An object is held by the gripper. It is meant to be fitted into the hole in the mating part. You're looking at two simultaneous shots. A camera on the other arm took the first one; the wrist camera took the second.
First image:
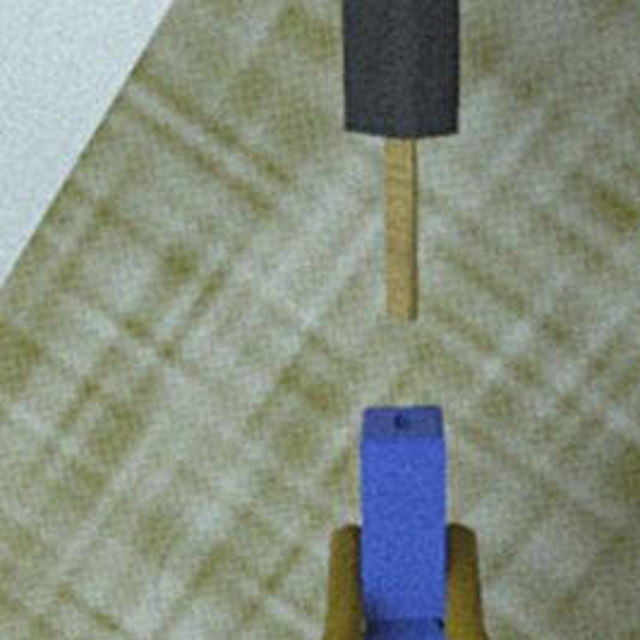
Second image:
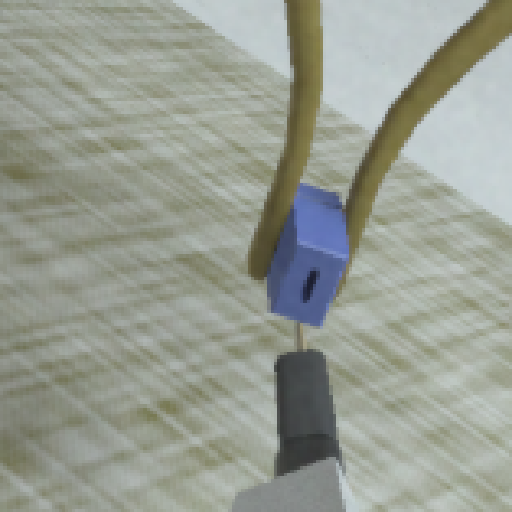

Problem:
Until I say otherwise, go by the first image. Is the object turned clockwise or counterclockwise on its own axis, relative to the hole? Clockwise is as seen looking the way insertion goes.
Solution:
Counterclockwise
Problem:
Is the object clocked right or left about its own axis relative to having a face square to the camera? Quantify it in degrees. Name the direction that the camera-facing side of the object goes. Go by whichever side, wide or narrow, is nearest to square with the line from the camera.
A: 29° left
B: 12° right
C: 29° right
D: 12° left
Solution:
C
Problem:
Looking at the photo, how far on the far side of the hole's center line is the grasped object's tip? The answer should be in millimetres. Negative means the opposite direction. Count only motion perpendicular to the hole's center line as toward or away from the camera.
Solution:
4
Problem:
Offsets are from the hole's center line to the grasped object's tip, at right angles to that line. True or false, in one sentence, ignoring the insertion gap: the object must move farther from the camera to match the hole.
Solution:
False, it must not move farther from the camera.
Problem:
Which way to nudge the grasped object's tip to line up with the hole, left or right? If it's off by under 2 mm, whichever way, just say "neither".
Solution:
neither
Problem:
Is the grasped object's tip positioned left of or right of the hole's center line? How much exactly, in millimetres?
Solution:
0 mm
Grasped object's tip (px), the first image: (401, 315)
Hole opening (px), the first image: (402, 421)
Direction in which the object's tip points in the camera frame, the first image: [0.05, 0.92, 0.38]
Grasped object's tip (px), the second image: (300, 339)
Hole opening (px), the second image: (309, 285)
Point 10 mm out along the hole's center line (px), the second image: (312, 318)
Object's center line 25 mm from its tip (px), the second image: (308, 433)
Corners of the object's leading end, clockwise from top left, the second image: (293, 323), (302, 322), (308, 354), (299, 356)
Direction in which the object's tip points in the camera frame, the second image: [-0.03, -0.48, 0.88]
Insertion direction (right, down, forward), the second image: [-0.03, -0.48, 0.88]
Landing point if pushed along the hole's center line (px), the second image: (298, 311)
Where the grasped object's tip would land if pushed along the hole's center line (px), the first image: (402, 409)
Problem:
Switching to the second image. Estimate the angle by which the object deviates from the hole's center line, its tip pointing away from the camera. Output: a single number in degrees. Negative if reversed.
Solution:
0
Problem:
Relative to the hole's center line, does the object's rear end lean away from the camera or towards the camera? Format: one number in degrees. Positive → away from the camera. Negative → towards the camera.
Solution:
0
